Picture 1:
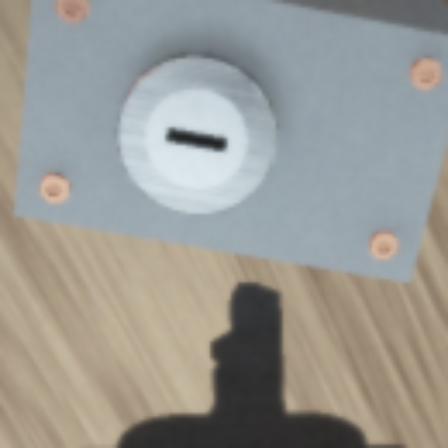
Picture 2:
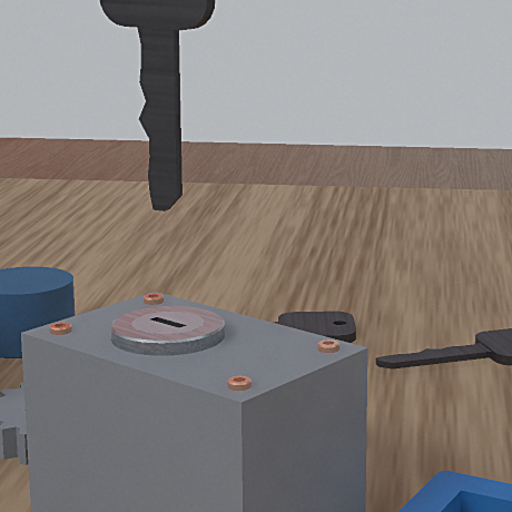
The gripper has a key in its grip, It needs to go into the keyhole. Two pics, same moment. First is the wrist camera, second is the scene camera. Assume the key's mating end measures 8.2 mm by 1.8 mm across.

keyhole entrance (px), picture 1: [196, 139]
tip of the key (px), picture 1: [247, 290]
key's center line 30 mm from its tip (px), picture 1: [244, 408]
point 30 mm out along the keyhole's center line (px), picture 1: [183, 212]
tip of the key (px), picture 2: [161, 209]
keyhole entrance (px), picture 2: [168, 322]
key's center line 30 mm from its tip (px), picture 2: [157, 46]
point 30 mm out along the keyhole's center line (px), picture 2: [164, 175]
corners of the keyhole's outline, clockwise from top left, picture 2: [149, 319], [156, 317], [187, 325], [179, 328]
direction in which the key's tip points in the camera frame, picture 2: [-0.02, 0.97, 0.24]
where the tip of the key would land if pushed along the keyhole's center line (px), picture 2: [165, 344]
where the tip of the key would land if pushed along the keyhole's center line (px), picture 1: [249, 216]

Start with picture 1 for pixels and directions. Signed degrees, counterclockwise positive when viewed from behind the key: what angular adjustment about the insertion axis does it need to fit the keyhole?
-11

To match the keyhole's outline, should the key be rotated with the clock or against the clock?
with

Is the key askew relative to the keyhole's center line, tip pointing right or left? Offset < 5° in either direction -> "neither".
neither

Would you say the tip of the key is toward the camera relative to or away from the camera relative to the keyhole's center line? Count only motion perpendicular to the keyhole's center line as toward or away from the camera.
away

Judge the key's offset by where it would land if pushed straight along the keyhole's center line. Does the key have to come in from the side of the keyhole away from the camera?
Yes
